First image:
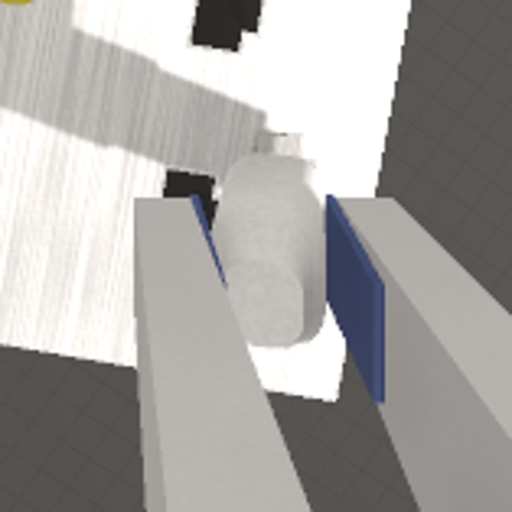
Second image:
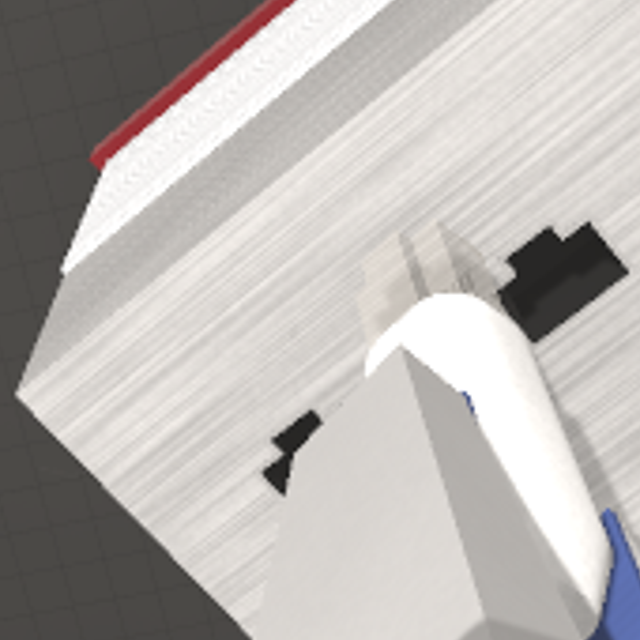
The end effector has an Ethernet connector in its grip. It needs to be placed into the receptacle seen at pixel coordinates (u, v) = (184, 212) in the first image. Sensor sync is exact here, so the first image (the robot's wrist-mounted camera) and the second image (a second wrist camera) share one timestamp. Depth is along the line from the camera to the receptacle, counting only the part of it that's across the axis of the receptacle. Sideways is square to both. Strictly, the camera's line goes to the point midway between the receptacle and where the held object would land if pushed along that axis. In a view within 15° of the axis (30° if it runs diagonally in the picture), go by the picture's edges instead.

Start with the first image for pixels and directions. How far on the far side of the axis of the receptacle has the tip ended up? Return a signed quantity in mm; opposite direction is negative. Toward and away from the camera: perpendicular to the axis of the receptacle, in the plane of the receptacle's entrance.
-3.2

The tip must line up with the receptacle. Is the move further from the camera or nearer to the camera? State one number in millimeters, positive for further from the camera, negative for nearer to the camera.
+3.2
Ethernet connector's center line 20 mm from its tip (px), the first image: (273, 217)
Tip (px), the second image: (417, 273)

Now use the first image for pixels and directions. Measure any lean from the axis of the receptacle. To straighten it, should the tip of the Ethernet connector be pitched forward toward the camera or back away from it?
The tip should be pitched forward toward the camera.
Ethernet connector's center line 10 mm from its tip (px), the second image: (435, 328)
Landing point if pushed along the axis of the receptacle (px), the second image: (413, 260)
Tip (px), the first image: (279, 173)
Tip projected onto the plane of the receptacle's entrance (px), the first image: (274, 160)
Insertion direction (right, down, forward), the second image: [0.00, -0.34, 0.94]
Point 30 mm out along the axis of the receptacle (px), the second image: (626, 392)

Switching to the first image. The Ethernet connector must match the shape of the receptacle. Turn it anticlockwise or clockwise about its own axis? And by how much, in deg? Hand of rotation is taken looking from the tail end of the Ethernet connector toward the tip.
10° clockwise

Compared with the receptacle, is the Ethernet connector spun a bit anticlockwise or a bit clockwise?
anticlockwise
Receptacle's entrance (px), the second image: (560, 283)

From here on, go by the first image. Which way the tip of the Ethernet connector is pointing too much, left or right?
It points too much to the right.

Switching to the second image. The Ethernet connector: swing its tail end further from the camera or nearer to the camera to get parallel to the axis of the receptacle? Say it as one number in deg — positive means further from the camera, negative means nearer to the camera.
-15
